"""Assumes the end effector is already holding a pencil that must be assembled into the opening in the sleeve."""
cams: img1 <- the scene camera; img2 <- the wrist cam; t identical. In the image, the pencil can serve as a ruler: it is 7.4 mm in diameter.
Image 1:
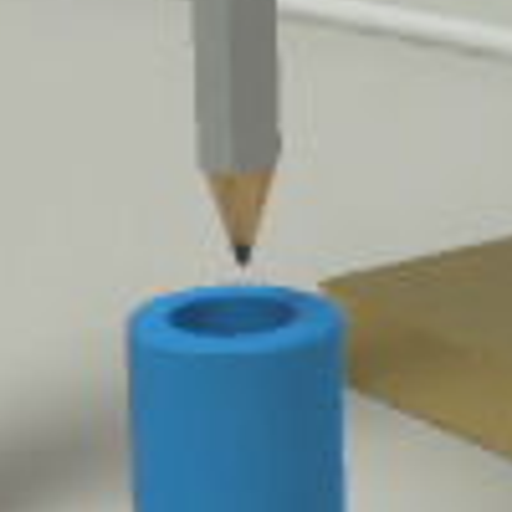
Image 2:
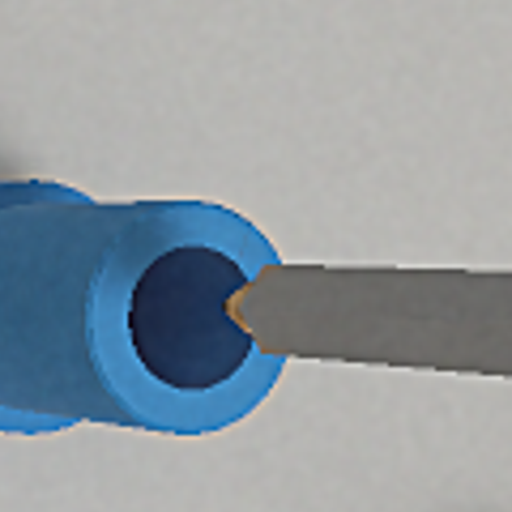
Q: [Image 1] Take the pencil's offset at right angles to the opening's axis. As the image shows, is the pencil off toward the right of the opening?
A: Yes
